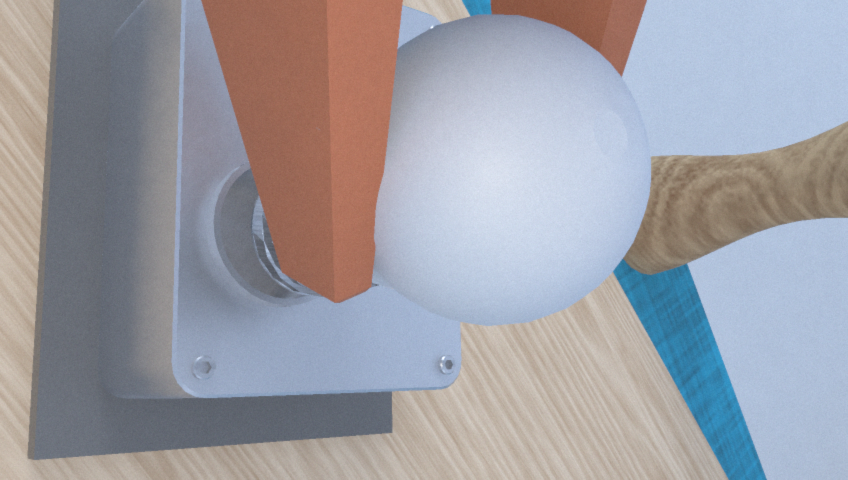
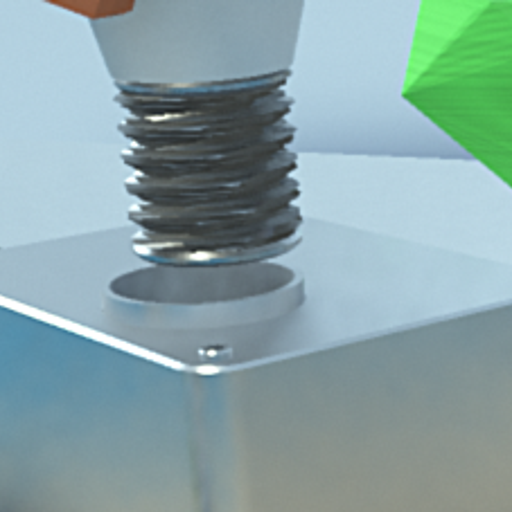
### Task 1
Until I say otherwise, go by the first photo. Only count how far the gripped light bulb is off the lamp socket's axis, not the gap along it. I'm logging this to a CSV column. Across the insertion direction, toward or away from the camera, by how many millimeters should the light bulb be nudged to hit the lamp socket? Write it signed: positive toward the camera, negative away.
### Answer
2

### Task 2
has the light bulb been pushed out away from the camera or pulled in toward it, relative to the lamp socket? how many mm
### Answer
pushed out away from the camera, 2 mm

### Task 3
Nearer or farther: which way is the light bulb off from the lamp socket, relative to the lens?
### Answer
Farther

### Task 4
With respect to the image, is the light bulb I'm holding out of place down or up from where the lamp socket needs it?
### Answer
down
